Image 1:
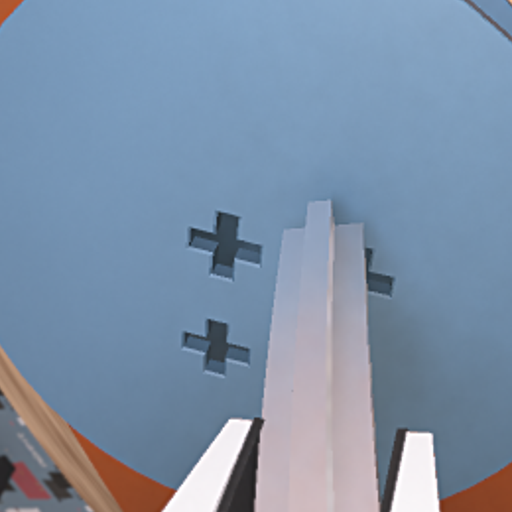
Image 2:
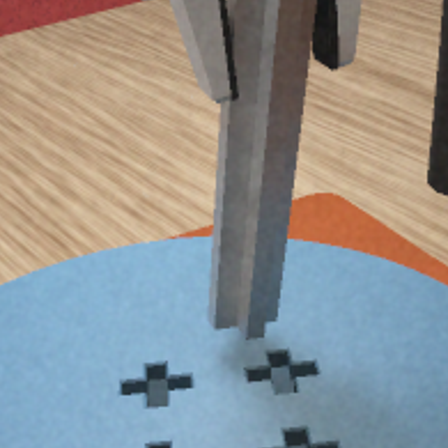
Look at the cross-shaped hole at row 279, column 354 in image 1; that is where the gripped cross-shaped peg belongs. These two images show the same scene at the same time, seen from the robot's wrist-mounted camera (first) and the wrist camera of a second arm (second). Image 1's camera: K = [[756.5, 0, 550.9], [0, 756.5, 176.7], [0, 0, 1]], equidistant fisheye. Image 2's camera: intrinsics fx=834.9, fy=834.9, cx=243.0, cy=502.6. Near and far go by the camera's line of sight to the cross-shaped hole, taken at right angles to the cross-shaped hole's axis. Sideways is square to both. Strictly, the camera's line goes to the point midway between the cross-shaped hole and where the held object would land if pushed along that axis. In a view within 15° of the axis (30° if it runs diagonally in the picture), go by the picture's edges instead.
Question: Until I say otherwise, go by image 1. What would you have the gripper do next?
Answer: Tilt the gripped cross-shaped peg's back end 8° to the left, pivoting on its tip. Turn it 16° clockwise, as seen from its back end. Move the gripped cross-shaped peg 11.7 mm to the right and 17.6 mm away from the viewer. Then push it straight in.
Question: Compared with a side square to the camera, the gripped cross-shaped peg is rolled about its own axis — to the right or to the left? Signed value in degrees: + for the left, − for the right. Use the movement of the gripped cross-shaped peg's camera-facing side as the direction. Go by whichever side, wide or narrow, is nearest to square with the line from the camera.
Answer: 10
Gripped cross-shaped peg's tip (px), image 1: (324,236)
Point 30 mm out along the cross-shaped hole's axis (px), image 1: (340,341)
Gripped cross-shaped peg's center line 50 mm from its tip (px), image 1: (319,353)
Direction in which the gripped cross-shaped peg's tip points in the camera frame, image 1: [-0.23, -0.46, 0.86]
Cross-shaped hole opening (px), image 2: (282,370)
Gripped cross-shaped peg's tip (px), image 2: (242,320)
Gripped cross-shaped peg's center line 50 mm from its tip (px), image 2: (256,171)
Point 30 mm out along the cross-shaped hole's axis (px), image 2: (279,289)
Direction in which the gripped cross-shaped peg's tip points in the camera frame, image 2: [-0.08, 0.72, 0.69]
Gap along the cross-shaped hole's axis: 8.8 mm
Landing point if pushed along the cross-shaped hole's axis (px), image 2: (243,342)
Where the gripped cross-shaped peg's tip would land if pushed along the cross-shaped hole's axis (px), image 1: (329,220)
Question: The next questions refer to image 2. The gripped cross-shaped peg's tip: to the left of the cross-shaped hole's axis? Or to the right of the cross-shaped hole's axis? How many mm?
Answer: Left, 12.2 mm
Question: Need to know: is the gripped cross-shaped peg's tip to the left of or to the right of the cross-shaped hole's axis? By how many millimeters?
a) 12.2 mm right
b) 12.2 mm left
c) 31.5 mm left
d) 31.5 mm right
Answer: b
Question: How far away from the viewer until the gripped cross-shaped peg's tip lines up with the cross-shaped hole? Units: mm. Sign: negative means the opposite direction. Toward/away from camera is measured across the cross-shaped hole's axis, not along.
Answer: -17.2
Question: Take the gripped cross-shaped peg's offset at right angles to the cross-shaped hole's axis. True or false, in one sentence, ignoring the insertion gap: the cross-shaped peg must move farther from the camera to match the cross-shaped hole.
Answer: False, it must not move farther from the camera.
